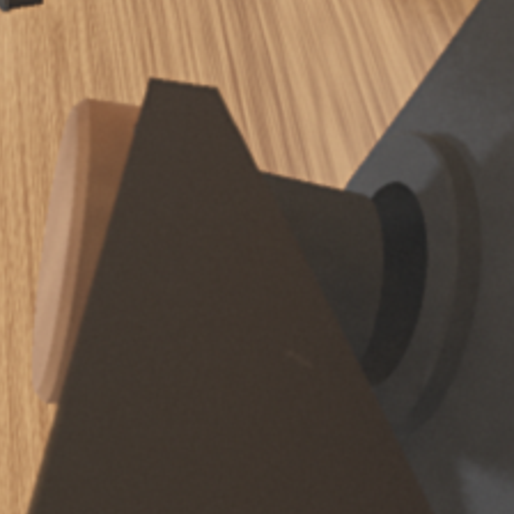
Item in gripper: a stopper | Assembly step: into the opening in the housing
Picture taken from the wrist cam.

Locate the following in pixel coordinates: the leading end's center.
(349, 284)
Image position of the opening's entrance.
(378, 284)
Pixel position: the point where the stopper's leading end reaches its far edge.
(322, 280)
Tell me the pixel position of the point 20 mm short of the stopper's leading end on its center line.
(159, 262)
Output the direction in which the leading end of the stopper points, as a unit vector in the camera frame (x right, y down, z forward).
[0.98, 0.15, 0.12]
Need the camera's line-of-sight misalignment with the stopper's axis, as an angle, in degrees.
71°
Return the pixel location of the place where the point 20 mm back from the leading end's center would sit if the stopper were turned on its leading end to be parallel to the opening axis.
(163, 254)
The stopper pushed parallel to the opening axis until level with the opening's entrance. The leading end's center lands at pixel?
(380, 289)
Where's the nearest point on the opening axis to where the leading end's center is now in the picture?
(347, 279)
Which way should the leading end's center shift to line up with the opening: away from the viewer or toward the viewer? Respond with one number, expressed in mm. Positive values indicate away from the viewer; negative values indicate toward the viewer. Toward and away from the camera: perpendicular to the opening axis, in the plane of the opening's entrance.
0.7
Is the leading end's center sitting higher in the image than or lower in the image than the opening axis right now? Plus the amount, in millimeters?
lower, 0.5 mm
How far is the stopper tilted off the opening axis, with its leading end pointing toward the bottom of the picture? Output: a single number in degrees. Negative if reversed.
-3
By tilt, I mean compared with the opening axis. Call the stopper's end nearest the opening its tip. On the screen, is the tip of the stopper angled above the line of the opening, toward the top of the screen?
Yes
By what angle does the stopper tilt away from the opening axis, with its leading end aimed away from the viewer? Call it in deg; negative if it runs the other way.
-4
